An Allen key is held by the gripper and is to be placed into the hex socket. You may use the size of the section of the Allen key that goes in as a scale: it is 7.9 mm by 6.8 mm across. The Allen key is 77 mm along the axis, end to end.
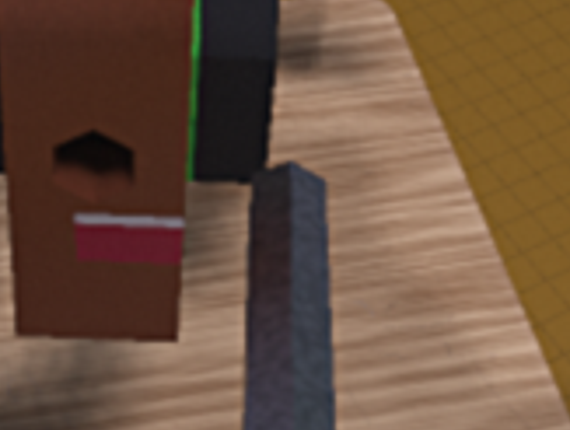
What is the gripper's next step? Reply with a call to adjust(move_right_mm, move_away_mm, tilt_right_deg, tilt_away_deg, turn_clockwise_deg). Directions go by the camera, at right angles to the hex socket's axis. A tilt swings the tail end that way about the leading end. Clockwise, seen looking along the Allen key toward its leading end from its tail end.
adjust(-18.0, -2.0, 2, 0, -1)
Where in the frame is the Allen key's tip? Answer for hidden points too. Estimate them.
(286, 190)
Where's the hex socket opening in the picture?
(93, 166)
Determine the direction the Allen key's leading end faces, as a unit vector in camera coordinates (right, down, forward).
[0.06, -0.62, 0.78]
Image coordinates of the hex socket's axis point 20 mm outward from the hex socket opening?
(75, 317)
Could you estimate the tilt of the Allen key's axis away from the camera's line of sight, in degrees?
38°
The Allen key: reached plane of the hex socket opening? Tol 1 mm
Yes
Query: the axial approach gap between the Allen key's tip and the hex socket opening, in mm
0.3 mm
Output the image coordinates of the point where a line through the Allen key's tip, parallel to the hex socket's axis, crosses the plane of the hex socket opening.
(286, 188)
